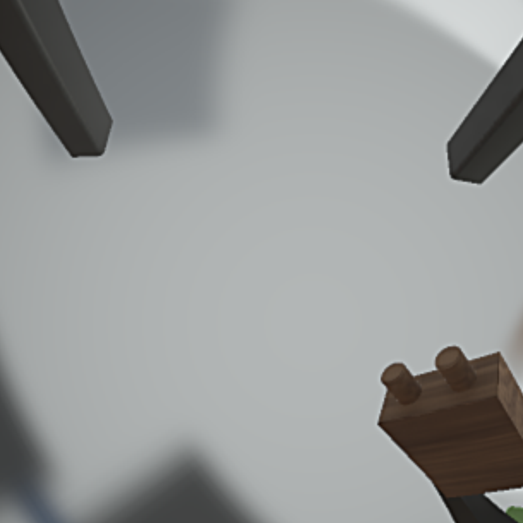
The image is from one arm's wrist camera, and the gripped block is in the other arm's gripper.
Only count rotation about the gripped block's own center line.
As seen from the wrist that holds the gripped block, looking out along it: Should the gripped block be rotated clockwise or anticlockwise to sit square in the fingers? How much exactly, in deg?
14° anticlockwise
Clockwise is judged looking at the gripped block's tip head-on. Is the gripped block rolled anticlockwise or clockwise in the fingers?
Anticlockwise
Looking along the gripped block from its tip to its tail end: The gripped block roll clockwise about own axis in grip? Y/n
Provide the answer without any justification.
No
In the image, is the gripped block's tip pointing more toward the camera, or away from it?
Toward
